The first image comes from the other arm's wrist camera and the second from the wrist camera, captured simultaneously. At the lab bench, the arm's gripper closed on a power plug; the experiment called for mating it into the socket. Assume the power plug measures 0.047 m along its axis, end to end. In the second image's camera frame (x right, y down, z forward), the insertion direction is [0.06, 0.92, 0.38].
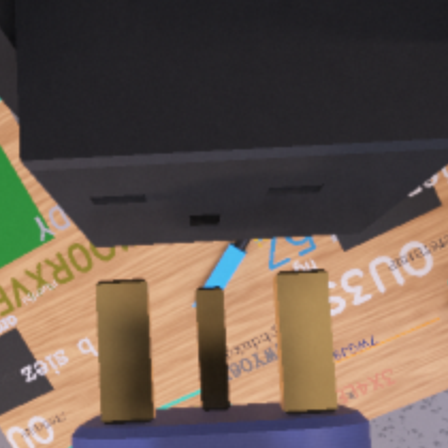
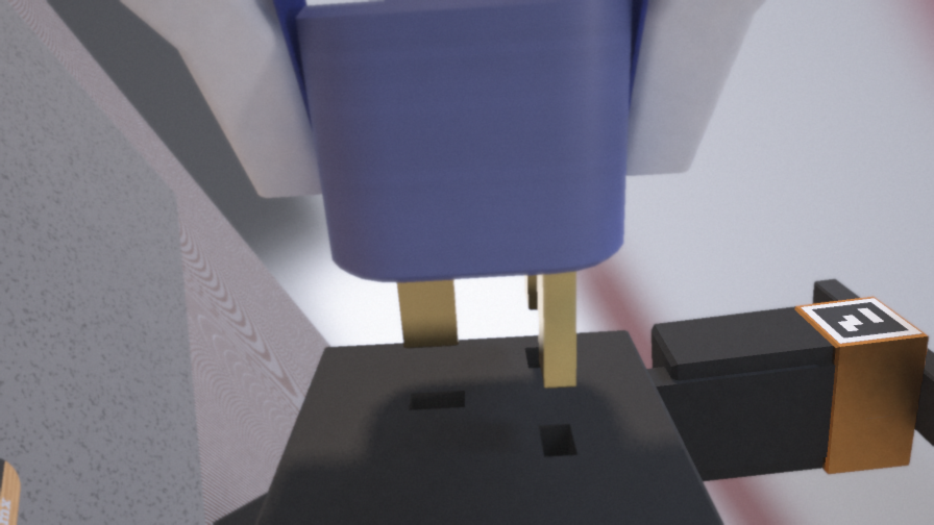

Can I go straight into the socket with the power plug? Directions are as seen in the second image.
Yes. It's lined up and straight, so push it straight in.
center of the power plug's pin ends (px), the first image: (209, 283)
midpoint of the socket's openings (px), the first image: (205, 210)
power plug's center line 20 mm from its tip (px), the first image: (217, 432)
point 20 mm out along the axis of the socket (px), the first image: (213, 355)
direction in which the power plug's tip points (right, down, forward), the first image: [-0.05, -0.99, 0.10]
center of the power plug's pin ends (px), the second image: (482, 339)
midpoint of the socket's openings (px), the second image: (485, 397)
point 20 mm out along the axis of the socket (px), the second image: (479, 278)
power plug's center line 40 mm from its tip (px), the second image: (466, 57)
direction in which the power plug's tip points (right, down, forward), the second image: [0.06, 0.92, 0.38]
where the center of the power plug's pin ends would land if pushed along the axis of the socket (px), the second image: (485, 397)
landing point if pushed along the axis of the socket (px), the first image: (205, 210)
